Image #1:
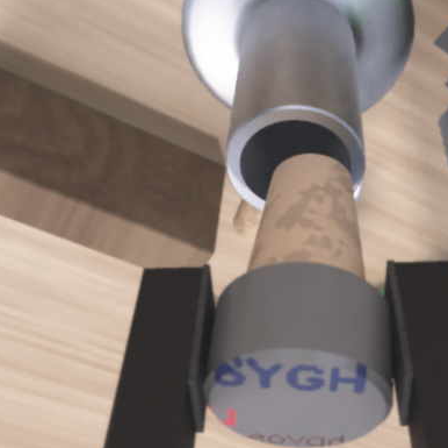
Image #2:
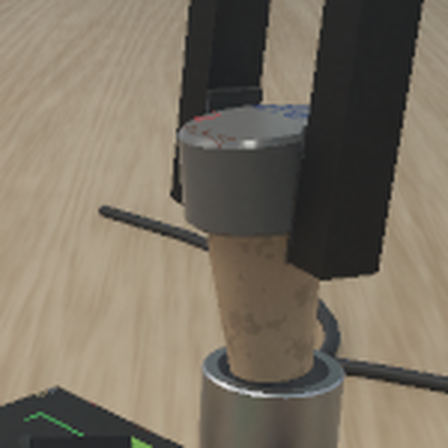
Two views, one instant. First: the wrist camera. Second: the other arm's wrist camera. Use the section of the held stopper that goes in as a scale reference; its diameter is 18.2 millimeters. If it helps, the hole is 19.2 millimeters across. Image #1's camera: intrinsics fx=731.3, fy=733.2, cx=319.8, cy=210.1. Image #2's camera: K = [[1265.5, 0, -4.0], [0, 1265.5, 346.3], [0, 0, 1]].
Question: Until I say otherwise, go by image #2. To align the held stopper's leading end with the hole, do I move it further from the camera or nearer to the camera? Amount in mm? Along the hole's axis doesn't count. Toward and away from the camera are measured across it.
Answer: Further, 3.7 mm

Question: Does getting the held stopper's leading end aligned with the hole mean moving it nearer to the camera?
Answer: No
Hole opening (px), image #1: (295, 166)
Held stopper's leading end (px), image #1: (312, 183)
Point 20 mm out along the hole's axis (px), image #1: (293, 247)
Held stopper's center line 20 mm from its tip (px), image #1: (306, 275)
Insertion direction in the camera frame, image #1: [-0.01, -0.65, 0.76]
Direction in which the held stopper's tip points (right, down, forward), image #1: [0.04, -0.73, 0.69]
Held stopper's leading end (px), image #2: (271, 365)
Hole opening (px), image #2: (272, 366)
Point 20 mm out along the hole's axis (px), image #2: (280, 257)
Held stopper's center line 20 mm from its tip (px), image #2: (265, 254)
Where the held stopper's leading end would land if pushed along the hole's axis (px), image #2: (270, 374)
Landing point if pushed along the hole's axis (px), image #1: (312, 177)

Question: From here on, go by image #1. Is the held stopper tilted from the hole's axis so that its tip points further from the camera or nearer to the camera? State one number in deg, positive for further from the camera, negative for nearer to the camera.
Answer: -6
